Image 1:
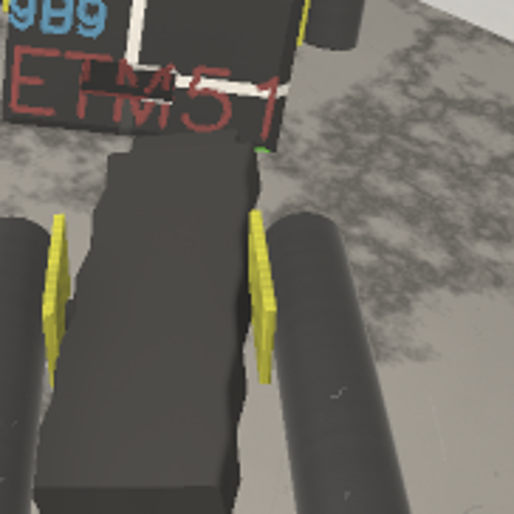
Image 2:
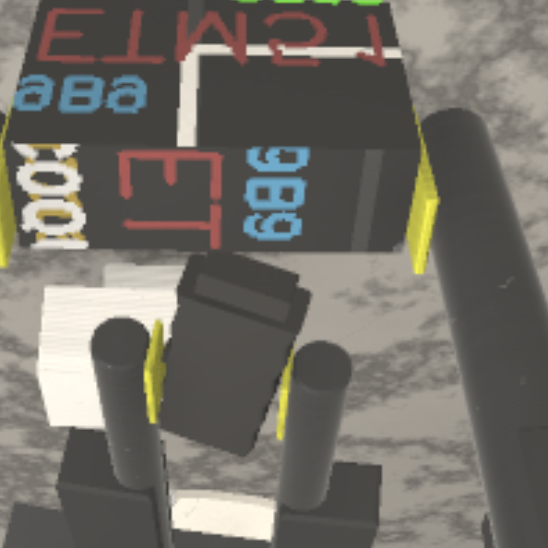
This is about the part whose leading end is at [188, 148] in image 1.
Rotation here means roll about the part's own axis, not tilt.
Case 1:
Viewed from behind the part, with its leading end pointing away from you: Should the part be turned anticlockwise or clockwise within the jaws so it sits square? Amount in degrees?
9.5 degrees clockwise

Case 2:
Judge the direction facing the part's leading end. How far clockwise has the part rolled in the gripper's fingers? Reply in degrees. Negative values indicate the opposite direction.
9.5

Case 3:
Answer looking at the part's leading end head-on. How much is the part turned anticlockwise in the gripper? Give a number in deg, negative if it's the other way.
-9.5
